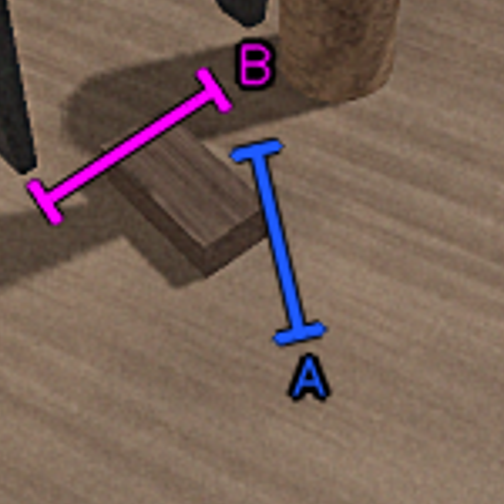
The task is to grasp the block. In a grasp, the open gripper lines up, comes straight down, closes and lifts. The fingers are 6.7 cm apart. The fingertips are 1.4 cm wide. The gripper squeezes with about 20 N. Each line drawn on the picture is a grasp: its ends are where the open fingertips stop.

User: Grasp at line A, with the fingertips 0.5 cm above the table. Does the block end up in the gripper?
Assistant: No.
